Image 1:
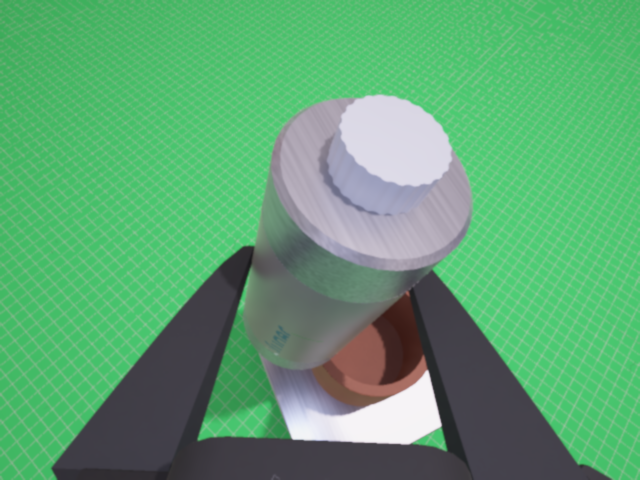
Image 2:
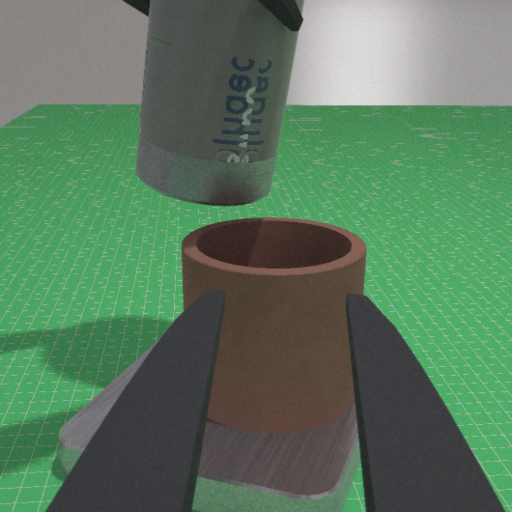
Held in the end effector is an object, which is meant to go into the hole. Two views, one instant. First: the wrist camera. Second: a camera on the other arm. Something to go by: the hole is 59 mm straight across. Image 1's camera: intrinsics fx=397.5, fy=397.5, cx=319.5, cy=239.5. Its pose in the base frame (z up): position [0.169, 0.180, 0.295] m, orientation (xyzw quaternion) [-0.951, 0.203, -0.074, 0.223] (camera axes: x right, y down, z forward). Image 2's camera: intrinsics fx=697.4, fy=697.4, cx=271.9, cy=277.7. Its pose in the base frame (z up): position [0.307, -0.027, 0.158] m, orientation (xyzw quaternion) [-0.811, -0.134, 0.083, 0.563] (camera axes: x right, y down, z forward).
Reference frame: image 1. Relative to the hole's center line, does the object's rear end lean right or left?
right
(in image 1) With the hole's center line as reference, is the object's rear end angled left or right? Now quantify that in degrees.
8.8° right
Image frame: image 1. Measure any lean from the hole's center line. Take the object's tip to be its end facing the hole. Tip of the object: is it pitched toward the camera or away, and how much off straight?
Toward, 5.2°
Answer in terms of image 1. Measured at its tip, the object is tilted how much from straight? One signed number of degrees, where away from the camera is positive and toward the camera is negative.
-5.2°
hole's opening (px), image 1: [374, 329]
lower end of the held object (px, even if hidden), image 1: [297, 315]
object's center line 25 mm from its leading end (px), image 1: [306, 298]
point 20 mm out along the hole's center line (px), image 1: [380, 319]
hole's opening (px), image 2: [273, 242]
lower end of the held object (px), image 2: [203, 182]
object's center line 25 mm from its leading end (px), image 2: [211, 122]
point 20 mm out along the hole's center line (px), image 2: [274, 190]
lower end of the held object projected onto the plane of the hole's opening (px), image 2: [204, 218]
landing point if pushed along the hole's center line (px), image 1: [297, 323]
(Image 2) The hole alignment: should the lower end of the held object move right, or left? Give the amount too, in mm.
27.7 mm right
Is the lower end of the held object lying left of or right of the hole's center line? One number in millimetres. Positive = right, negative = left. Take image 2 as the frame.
-27.7
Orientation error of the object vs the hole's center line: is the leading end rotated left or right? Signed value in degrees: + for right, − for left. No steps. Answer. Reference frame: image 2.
-8.5
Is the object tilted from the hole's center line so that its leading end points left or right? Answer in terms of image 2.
left
